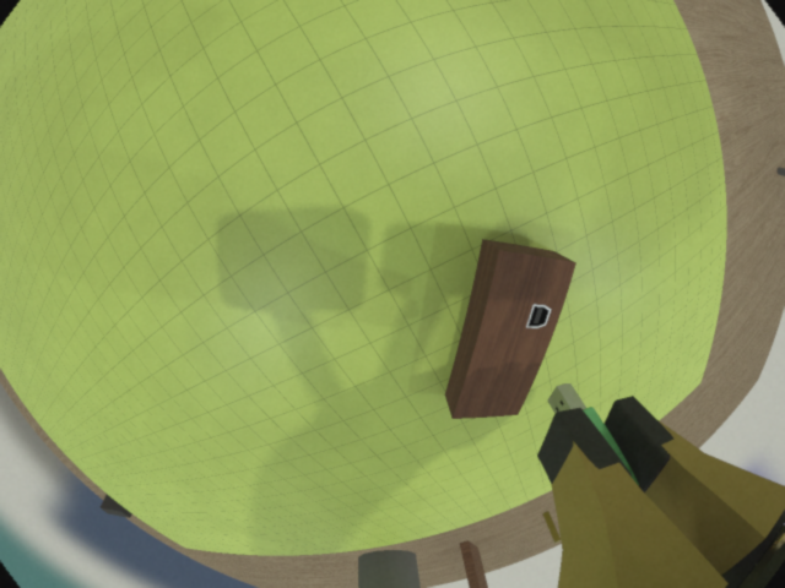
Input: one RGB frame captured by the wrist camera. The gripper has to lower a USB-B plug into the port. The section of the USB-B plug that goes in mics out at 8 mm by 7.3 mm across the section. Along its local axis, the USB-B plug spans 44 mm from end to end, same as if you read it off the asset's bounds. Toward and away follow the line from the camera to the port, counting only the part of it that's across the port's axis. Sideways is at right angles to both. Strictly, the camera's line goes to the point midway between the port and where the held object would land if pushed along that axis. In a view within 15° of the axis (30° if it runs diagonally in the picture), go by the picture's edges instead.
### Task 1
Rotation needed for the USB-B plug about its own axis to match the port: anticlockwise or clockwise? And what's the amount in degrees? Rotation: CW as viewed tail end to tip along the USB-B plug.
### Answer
Clockwise, 5.5°
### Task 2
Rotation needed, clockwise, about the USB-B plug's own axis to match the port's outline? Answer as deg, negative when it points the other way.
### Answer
+5.5
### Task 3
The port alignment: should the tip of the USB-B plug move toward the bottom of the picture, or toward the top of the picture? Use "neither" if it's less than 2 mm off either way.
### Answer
Up
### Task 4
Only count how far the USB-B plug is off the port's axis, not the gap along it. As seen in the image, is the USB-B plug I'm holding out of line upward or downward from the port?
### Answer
downward
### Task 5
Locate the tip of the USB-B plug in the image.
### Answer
(559, 390)
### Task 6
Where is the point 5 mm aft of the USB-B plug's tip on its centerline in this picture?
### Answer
(566, 401)
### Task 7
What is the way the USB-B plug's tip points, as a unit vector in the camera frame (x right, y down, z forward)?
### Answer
[-0.17, -0.56, 0.81]
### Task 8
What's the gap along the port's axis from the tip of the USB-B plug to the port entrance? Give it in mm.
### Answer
25.8 mm
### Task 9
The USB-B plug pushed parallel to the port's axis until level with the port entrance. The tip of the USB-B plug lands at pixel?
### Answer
(528, 349)
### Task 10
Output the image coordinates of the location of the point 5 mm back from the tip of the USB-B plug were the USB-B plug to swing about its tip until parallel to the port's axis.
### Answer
(566, 400)
